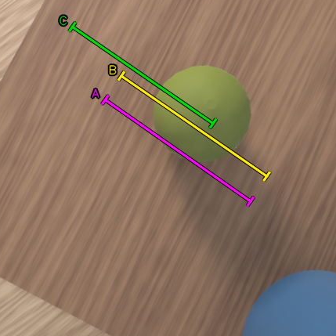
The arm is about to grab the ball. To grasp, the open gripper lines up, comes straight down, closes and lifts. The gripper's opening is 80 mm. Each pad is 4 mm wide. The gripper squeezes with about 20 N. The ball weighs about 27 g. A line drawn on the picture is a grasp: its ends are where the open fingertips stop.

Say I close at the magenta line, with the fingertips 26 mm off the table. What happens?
It slips out as the fingers close.
